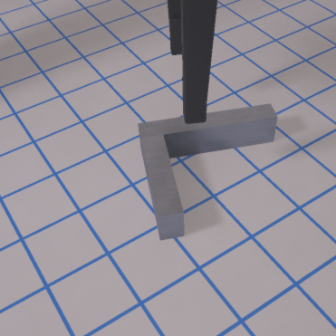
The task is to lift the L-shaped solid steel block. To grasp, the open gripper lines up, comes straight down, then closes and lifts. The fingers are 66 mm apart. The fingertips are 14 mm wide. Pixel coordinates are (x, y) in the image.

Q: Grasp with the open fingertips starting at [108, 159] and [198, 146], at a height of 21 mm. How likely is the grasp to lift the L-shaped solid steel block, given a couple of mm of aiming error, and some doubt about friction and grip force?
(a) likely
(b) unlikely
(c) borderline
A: c
